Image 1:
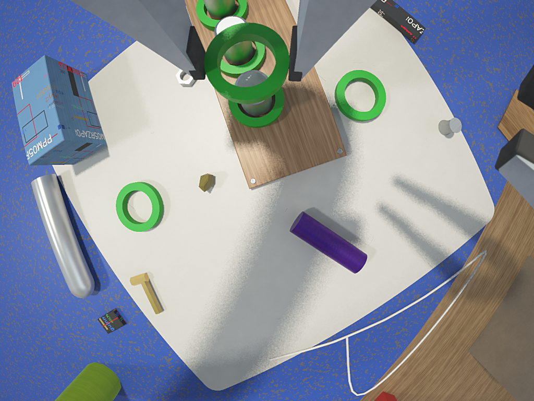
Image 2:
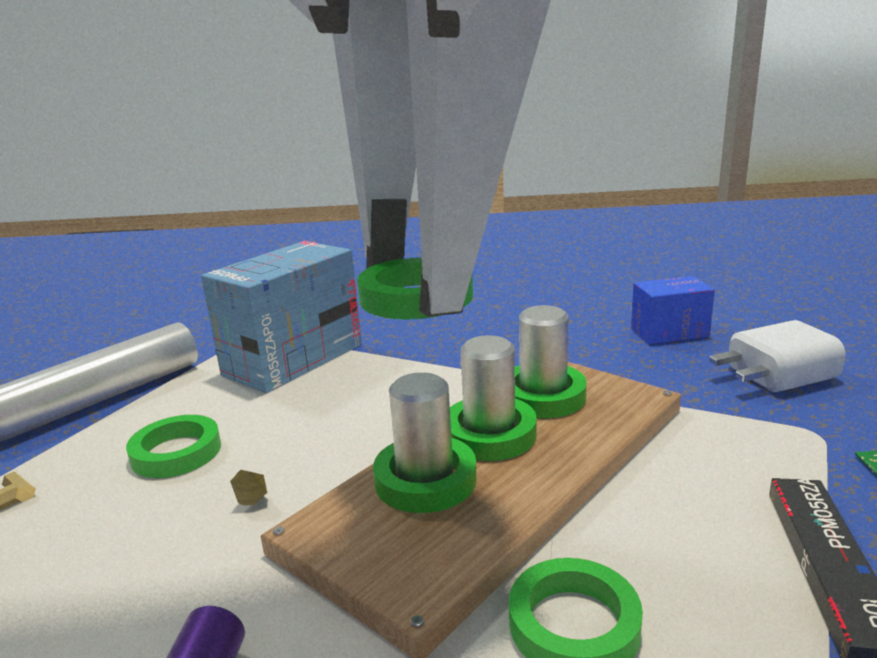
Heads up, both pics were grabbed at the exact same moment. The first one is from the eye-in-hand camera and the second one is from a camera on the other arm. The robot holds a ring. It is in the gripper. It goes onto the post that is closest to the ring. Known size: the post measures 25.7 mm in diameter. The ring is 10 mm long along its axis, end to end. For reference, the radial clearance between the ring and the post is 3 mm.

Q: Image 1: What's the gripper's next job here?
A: It's lined up and straight, so guide it straight on.
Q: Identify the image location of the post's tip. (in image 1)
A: (252, 86)
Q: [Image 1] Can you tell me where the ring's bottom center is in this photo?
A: (247, 65)
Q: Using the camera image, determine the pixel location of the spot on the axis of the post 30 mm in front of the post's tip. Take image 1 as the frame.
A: (249, 73)
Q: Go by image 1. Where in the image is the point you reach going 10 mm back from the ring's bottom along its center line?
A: (246, 59)
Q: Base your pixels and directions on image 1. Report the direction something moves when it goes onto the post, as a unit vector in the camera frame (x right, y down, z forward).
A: [0.02, -0.11, 0.99]
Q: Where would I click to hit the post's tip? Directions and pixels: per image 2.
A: (418, 383)
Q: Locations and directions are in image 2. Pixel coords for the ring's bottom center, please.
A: (416, 298)
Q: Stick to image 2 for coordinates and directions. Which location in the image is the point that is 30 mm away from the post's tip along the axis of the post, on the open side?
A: (413, 318)
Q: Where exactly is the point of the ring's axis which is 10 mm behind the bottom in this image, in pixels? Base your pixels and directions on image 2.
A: (414, 275)
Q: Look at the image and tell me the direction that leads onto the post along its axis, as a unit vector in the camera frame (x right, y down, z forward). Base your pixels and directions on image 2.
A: [0.06, 0.92, 0.39]
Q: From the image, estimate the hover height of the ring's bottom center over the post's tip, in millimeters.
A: 38.3
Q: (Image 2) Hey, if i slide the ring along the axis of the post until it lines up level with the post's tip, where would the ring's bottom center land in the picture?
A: (422, 382)
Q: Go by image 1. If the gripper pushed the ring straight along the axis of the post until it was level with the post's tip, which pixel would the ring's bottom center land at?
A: (252, 83)
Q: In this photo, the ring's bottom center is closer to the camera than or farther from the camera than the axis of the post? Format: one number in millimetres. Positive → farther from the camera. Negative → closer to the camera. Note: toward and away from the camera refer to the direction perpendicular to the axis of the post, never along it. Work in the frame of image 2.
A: 1.0
